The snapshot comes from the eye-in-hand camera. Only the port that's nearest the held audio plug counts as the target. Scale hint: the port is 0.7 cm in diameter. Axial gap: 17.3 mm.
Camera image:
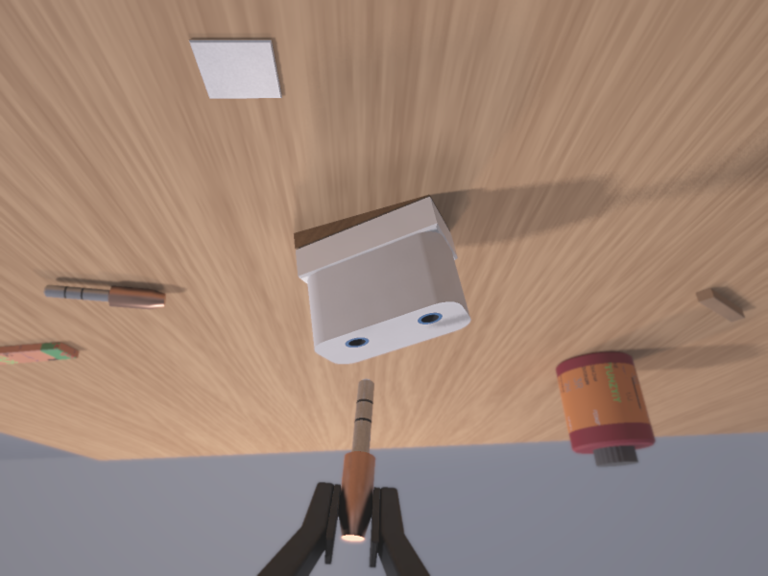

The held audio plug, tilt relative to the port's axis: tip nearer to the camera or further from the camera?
further
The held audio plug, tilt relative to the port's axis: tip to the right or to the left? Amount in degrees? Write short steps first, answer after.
Tip at (366, 381)
50 mm back along its center line: (354, 518)
If it were straight, that would be at (388, 521)
The difference has a component of 32.2 px to the left
At about 3.02 px/mm, that's 32.2 / 3.02 = 10.7 mm
Its rear end leans asin(10.7 / 50) = 12° that way, so its tip points to the right
=> right, 12 degrees
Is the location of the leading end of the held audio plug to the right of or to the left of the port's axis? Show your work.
Tip at (366, 381), port at (357, 342)
Gap along the axis ≈ 17.3 mm
Pushed straight in, it lands at (360, 341)
Its miss has a component of 3.5 px to the right
Scale that way ≈ 2.46 px/mm
Offset = 3.5 / 2.46 = 1.4 mm
=> right
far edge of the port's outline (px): (357, 345)
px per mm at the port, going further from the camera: 1.0
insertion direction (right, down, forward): [-0.16, -0.86, 0.48]
